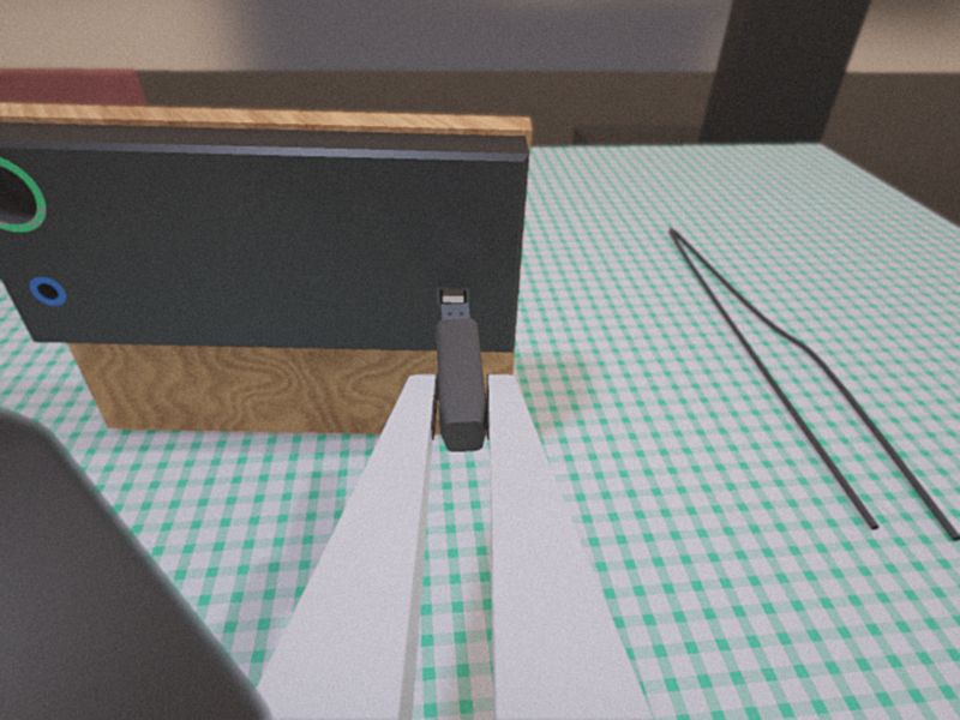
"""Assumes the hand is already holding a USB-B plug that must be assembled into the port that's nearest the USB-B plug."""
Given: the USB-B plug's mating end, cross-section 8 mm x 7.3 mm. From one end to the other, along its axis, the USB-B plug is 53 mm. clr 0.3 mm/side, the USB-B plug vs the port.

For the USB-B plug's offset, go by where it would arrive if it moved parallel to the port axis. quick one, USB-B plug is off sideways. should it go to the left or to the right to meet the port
to the left

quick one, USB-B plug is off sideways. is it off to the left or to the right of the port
to the right

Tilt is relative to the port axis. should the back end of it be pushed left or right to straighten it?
left

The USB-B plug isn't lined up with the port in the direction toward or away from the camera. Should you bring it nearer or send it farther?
Farther

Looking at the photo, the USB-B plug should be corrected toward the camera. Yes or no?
No

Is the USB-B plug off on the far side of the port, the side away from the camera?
No
